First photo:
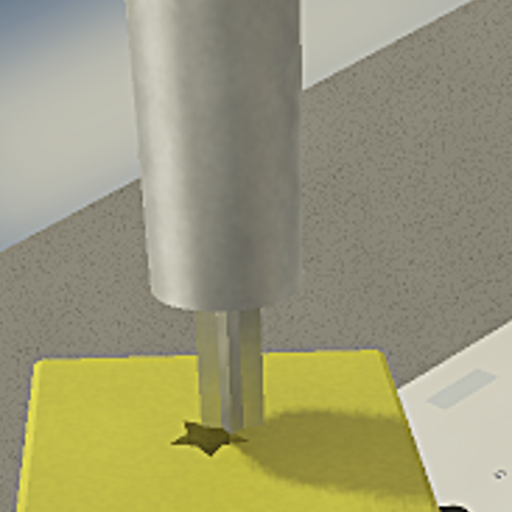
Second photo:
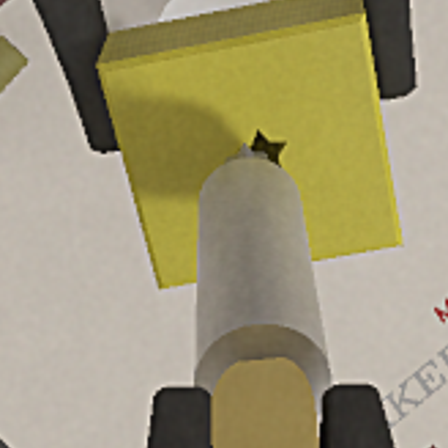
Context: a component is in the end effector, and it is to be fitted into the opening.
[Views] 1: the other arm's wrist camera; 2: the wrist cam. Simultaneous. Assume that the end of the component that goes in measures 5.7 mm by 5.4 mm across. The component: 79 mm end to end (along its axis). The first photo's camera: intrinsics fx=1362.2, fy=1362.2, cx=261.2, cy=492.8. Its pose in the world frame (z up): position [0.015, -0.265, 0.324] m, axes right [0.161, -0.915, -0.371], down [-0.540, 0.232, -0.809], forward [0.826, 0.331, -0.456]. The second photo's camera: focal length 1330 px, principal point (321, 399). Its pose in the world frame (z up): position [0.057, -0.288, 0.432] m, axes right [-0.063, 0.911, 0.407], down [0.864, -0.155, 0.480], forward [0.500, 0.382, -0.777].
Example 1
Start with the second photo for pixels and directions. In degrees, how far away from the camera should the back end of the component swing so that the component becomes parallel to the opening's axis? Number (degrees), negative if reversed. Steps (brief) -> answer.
If it were straight, the component would be seen about 21° from end-on
It's seen about 26° from end-on
Its back end leans 26 - 21 = 5° farther from the camera, so its leading end points closer to the camera
Answer: -5
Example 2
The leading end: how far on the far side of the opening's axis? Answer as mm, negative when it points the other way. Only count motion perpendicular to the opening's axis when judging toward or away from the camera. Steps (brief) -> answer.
The second photo: leading end at (246, 161), opening at (263, 155)
The first photo: leading end at (233, 422), opening at (208, 436)
Let g be the gap along the axis, d the offset away from the second photo's camera, and s the offset to the right in the second photo
s ≈ -2.2 mm
In the second photo it looks 0.9 mm out along the axis: 0.35 g + 0.94 d + 0.02 s = 0.9
In the first photo it looks 1.2 mm out along the axis: 0.87 g + 0.49 d + 0.1 s = 1.2
Solving: g = 1.3 mm, d = 0.5 mm
Answer: 0.5
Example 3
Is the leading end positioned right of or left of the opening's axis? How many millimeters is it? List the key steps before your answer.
Leading end at (246, 161), opening at (263, 155)
Gap along the axis ≈ 1.4 mm
Pushed straight in, it lands at (246, 157)
Its miss has a component of 16.2 px left
Scale that way ≈ 7.4 px/mm
Offset = 16.2 / 7.4 = 2.2 mm
Answer: 2.2 mm left
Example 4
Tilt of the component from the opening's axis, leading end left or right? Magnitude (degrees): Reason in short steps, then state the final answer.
Leading end at (246, 161)
50 mm back along its center line: (262, 373)
If it were straight, that would be at (236, 339)
The difference has a component of 27.7 px right
At about 9.71 px/mm, that's 27.7 / 9.71 = 2.9 mm
Its back end leans asin(2.9 / 50) = 3° that way, so its leading end points left
Answer: 3° left
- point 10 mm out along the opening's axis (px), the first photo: (207, 336)
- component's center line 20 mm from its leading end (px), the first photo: (223, 203)
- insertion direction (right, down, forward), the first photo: [-0.01, 0.84, 0.54]
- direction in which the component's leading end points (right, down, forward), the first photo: [0.03, 0.89, 0.46]
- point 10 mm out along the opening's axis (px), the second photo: (262, 183)
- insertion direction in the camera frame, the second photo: [-0.03, -0.51, 0.86]
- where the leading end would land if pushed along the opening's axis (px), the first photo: (233, 435)
